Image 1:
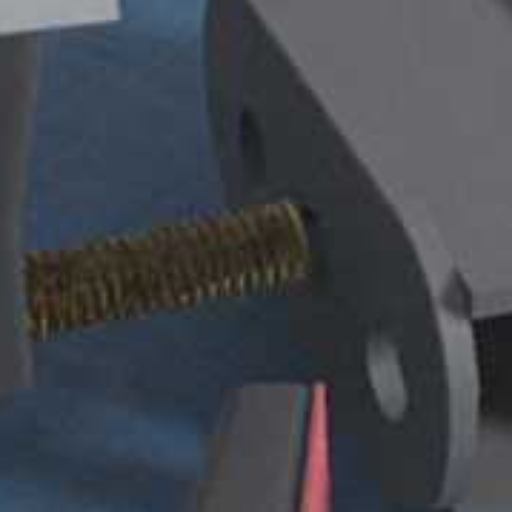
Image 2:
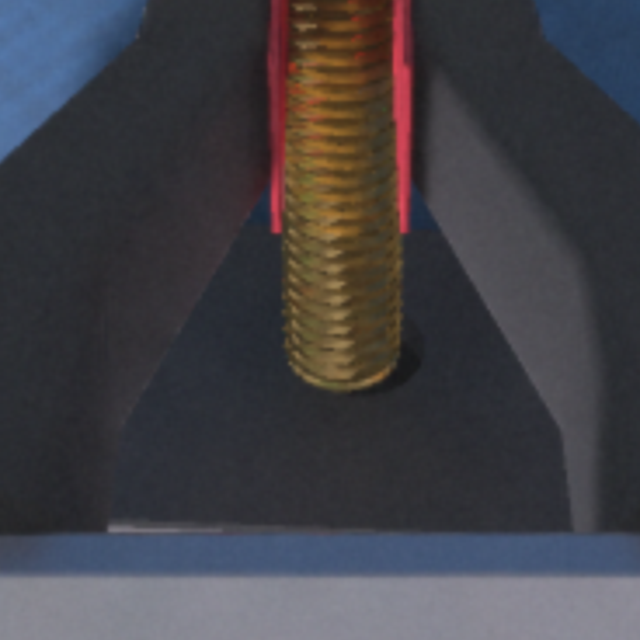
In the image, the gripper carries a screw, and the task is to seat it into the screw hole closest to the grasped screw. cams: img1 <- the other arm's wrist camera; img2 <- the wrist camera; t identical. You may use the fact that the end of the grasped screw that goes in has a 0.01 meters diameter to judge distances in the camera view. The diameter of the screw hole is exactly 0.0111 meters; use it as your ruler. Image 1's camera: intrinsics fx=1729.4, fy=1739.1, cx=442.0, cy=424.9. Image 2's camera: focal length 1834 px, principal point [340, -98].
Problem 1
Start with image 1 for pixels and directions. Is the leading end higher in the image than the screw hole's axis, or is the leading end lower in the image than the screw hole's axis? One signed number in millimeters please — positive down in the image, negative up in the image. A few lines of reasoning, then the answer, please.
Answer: Leading end at [296, 241], screw hole at [314, 253]
Gap along the axis ≈ 2.6 mm
Pushed straight in, it lands at [318, 237]
Its miss has a component of 15.2 px up in the image
Scale that way ≈ 8.95 px/mm
Offset = 15.2 / 8.95 = 1.7 mm
So: -1.7
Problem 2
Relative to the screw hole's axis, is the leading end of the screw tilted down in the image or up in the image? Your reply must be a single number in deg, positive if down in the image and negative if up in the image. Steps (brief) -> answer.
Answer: Leading end at [296, 241]
30 mm back along its center line: [29, 298]
If it were straight, that would be at [27, 290]
The difference has a component of 7.3 px down in the image
At about 9.55 px/mm, that's 7.3 / 9.55 = 0.8 mm
Its rear end leans asin(0.8 / 30) = 2° that way, so its leading end points up in the image
So: -2
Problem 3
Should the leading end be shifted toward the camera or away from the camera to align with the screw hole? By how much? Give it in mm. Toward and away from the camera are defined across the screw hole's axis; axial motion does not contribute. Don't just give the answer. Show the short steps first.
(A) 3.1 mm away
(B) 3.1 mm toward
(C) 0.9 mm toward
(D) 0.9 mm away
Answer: Image 1: leading end at [296, 241], screw hole at [314, 253]
Image 2: leading end at [342, 351], screw hole at [361, 346]
Let g be the gap along the axis, d the offset away from image 1's camera, and s the offset downward in image 1
s ≈ -1.7 mm
In image 1 it looks 1.7 mm out along the axis: 0.96 g + 0.28 d = 1.7
In image 2 it looks -1.6 mm across the axis (right is positive): 0.83 d - 0.56 s = -1.6
Solving: g = 2.7 mm, d = -3.1 mm
So: A
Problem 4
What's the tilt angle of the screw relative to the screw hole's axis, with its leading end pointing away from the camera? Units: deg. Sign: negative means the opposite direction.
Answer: -1
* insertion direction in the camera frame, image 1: [0.92, -0.21, 0.33]
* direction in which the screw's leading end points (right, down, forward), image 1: [0.92, -0.23, 0.31]
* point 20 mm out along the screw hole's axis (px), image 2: [362, 170]
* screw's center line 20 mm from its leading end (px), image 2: [341, 165]
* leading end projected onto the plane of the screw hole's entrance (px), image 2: [342, 373]
